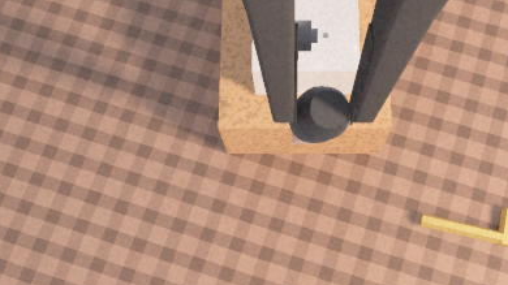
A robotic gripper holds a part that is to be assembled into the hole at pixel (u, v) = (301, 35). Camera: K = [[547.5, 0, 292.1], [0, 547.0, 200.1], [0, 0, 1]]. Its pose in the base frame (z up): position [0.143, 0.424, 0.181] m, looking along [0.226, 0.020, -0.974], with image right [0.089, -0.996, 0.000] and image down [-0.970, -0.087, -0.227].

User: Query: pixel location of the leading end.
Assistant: (302, 125)
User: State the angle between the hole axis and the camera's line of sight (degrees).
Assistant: 30°
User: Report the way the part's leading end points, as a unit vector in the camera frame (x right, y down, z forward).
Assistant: [-0.18, -0.01, 0.98]
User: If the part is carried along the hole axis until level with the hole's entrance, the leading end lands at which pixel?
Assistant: (302, 136)
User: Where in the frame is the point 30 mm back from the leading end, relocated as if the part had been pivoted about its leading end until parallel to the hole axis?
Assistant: (305, 83)
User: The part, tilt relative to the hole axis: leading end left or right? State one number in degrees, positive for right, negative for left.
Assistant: -11
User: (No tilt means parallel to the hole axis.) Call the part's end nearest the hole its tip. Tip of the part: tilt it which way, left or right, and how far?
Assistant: 11° to the right
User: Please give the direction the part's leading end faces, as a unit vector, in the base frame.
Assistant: [0.22, 0.20, -0.95]
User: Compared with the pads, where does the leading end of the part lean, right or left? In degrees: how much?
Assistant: Left, 10°
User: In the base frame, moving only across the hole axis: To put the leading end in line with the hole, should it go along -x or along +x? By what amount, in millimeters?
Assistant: +x, 36.5 mm
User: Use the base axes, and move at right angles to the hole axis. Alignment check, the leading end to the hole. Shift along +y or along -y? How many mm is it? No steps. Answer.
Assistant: +y, 3.5 mm
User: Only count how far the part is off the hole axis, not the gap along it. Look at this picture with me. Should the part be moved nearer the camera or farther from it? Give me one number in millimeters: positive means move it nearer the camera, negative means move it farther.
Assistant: -36.7 mm
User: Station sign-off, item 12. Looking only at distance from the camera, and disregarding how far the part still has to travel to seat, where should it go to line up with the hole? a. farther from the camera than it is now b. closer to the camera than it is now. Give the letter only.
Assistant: a
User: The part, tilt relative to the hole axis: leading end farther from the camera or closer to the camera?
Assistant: Farther
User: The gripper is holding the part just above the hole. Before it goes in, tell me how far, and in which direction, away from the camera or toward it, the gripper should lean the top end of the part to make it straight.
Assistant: 13 degrees, away from the camera
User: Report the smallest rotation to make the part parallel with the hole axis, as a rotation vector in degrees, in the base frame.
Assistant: [-12, 13, 0]
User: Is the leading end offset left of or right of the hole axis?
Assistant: Right
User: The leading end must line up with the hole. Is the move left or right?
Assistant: Left
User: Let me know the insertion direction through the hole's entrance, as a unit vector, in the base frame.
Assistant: [0.00, 0.00, -1.00]
